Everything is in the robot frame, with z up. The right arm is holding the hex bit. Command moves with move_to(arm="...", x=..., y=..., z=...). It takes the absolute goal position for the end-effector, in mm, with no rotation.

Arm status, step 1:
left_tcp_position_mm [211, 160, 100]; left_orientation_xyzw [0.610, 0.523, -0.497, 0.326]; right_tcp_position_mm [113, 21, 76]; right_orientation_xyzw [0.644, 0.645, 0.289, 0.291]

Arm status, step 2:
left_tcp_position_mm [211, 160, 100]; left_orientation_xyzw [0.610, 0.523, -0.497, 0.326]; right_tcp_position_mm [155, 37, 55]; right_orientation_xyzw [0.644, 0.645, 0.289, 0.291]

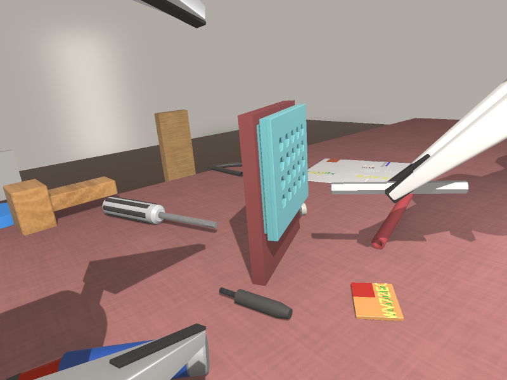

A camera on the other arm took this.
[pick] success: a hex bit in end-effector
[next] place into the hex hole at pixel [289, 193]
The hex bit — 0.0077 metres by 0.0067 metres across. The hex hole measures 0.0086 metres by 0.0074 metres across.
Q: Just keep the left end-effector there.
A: move_to(arm="left", x=211, y=160, z=100)
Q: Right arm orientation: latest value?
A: [0.644, 0.645, 0.289, 0.291]
